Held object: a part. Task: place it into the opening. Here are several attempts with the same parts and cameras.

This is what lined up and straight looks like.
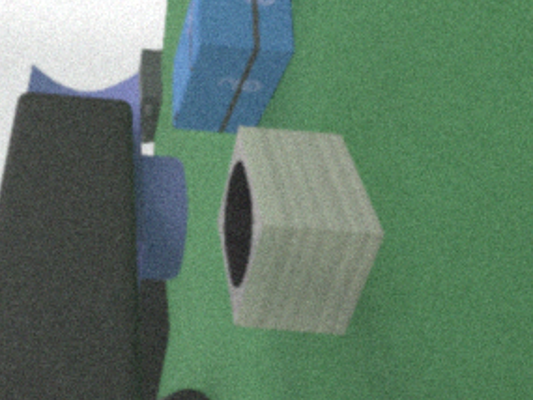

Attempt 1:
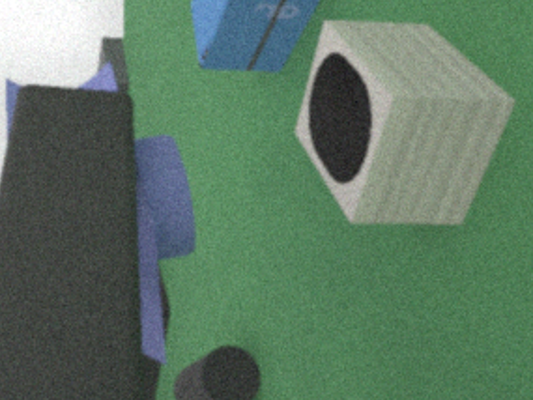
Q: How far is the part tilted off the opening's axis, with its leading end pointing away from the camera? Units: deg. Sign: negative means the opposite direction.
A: -6.1
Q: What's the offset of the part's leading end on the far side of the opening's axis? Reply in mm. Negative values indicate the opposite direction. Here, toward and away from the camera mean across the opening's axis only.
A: 12.2
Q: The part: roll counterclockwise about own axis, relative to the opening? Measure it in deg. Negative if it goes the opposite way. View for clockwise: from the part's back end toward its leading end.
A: -1.3
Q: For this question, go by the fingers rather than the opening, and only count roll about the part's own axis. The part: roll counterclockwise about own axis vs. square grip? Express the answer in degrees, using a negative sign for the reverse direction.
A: 1.3
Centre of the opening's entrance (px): (337, 117)
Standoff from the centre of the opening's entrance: 26.8 mm
